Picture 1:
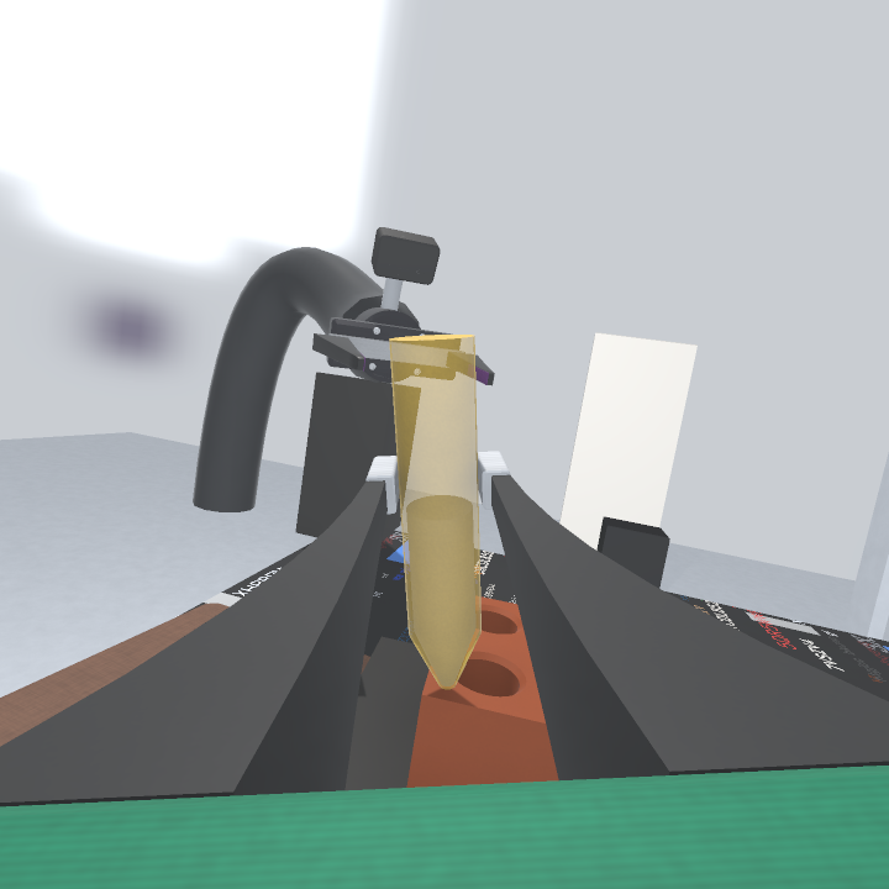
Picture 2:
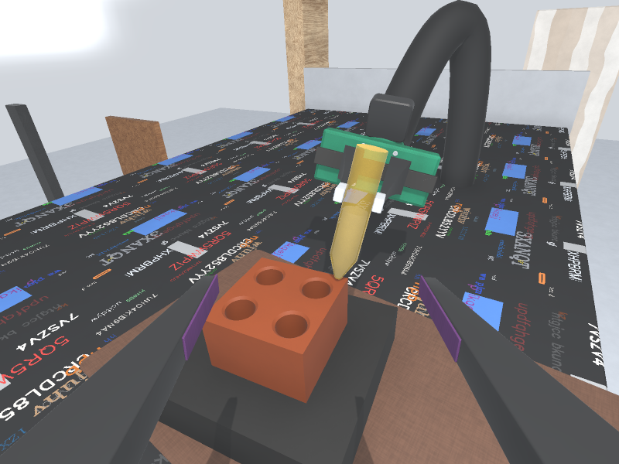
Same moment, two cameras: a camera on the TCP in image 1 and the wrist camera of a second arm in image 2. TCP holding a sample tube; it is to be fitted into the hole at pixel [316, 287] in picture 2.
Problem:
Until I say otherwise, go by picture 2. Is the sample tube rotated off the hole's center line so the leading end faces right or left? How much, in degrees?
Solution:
left, 13°
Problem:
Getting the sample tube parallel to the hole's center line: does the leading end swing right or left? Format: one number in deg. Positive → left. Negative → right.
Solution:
-13
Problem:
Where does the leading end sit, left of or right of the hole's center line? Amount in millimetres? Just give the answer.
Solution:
right, 18.1 mm
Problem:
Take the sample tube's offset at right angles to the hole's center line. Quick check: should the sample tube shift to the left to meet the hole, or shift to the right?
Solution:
It should shift to the left.
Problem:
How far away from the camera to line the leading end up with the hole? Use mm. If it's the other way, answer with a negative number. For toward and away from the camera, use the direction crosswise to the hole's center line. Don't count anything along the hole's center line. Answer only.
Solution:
-9.9
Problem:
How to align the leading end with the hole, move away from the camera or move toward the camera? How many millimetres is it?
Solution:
toward, 9.9 mm
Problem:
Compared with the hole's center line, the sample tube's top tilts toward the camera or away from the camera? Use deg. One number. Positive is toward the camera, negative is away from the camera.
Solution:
-6
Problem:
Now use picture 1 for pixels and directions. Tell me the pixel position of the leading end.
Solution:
[447, 683]
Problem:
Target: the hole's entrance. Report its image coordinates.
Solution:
[487, 672]
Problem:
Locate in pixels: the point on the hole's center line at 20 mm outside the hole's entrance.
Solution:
[496, 618]
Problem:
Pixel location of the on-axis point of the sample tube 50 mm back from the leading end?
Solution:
[441, 542]
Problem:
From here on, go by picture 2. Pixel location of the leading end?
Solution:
[337, 277]
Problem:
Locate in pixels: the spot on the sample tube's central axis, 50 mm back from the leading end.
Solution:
[352, 223]
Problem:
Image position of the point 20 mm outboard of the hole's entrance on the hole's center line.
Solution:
[315, 267]
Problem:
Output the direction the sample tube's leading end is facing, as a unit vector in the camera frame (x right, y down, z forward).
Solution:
[-0.19, 0.89, 0.41]
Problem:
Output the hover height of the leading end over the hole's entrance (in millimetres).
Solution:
2.4 mm
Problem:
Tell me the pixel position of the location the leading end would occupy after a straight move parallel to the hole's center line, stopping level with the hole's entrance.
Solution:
[337, 279]
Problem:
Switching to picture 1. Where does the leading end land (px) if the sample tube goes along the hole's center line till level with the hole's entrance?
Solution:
[446, 690]
